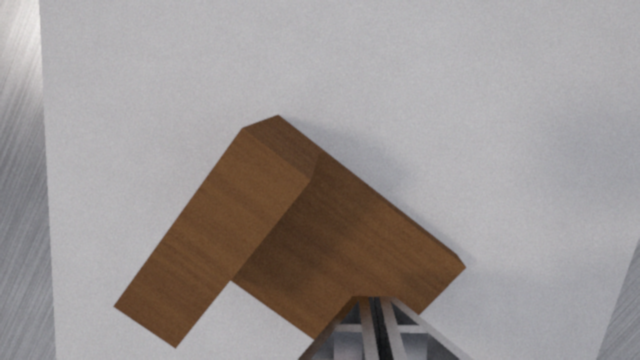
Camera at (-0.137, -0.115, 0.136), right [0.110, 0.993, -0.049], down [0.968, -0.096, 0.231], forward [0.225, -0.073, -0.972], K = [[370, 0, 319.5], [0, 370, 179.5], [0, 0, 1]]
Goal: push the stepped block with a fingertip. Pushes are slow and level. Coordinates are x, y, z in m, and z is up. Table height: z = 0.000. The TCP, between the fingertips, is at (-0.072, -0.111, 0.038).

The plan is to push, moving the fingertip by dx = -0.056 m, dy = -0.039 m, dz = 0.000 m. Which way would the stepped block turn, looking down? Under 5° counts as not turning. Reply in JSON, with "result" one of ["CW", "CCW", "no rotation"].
{"result": "CCW"}

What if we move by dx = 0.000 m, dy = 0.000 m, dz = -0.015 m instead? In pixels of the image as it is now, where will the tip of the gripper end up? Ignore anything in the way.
(369, 287)

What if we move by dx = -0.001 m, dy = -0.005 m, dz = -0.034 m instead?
(352, 262)
